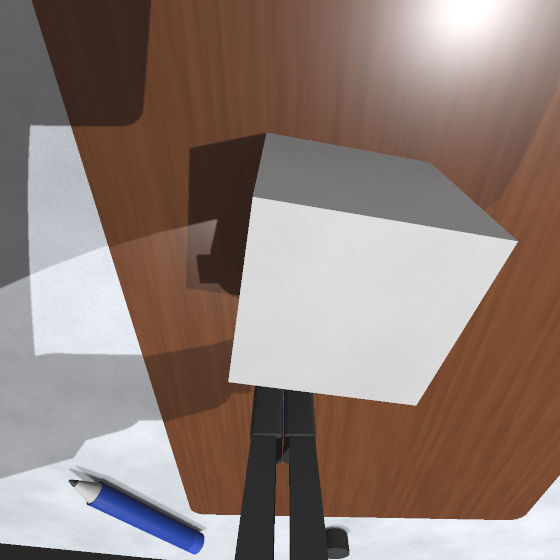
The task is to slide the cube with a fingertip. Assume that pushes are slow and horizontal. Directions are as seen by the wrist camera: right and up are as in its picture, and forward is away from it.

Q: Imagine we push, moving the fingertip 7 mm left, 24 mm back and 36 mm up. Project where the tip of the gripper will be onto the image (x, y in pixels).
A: (260, 300)

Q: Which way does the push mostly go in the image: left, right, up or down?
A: up

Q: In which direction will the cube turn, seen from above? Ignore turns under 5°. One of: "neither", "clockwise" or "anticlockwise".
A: clockwise
